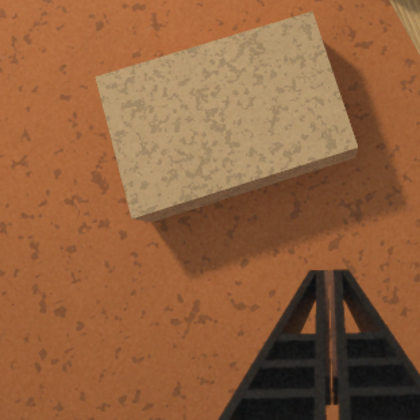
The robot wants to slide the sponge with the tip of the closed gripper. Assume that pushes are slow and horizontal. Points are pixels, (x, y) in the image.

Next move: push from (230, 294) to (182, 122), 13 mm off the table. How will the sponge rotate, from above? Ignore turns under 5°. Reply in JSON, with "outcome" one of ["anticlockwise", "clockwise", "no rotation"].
{"outcome": "clockwise"}
